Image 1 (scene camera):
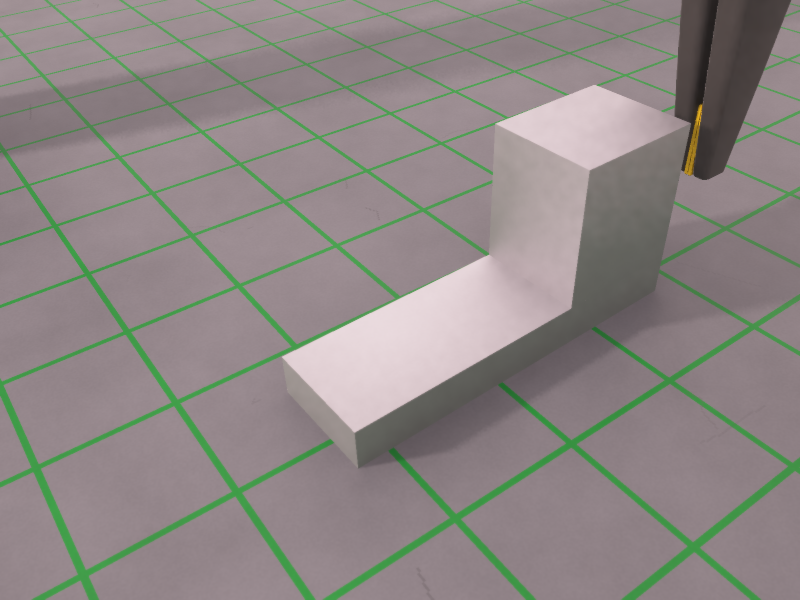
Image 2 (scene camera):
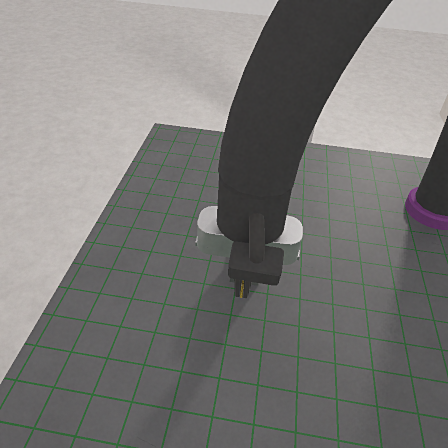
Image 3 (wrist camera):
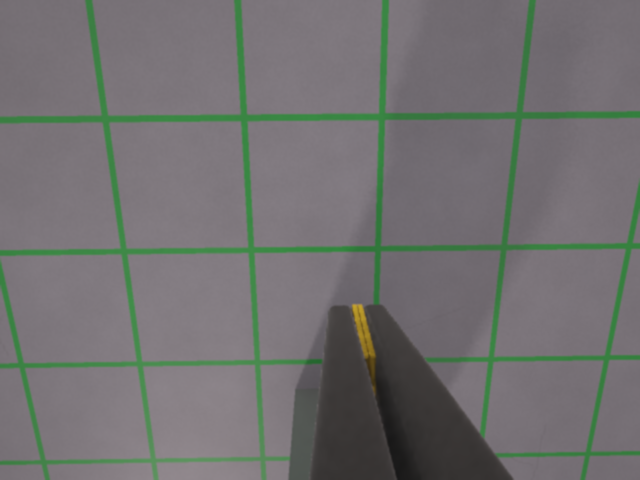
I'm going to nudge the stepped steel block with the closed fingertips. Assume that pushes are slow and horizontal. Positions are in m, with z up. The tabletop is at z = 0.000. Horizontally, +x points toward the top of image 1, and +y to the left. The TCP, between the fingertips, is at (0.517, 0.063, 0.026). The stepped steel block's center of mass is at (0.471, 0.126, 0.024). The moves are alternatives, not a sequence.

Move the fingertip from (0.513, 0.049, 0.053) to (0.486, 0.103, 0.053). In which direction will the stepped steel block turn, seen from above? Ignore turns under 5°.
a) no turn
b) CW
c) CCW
a

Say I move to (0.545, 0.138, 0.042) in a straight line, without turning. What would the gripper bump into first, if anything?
Nothing

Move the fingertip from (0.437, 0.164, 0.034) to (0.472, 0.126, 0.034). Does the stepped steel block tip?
No

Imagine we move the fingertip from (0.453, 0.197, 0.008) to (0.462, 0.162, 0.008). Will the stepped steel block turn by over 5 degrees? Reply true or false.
true

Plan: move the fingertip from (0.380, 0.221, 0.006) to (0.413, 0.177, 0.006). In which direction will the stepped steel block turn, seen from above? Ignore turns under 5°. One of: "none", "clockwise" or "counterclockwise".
none

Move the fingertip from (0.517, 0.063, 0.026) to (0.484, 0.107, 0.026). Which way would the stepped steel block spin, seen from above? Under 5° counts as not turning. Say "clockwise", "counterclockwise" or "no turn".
no turn

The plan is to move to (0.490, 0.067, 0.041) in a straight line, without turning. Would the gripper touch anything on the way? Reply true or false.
false

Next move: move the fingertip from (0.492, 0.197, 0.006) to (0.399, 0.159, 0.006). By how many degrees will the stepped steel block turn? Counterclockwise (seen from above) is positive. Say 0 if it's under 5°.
40

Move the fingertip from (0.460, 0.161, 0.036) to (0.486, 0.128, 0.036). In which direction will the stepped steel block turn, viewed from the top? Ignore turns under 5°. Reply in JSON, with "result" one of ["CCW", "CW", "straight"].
{"result": "CW"}

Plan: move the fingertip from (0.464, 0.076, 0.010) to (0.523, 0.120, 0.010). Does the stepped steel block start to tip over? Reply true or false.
false

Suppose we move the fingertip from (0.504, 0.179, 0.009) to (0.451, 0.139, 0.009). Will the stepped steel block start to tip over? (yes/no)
no
